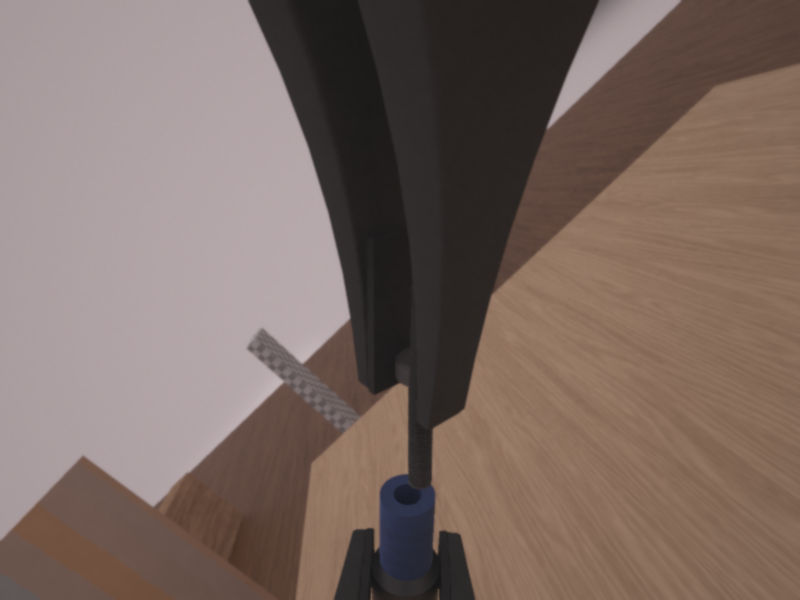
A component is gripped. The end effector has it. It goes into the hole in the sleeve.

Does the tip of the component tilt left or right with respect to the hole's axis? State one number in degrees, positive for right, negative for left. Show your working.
Tip at [420, 481]
10 mm back along its center line: [420, 431]
If it were straight, that would be at [421, 432]
The difference has a component of 1.3 px left
At about 6.38 px/mm, that's 1.3 / 6.38 = 0.2 mm
Its back end leans asin(0.2 / 10) = 1° that way, so its tip points right
Answer: +1
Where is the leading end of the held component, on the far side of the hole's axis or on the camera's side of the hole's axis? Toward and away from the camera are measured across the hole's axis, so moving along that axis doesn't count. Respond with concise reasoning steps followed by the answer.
Tip at [420, 481], hole at [407, 494]
Gap along the axis ≈ 4.6 mm
Pushed straight in, it lands at [419, 502]
Its miss has a component of 7.9 px towards the camera
Scale that way ≈ 4.47 px/mm
Offset = 7.9 / 4.47 = 1.8 mm
Answer: camera's side
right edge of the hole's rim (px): [421, 494]
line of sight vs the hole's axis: 45°
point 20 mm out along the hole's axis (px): [409, 395]
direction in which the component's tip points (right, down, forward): [0.01, 0.93, 0.37]
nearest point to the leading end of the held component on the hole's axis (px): [408, 473]
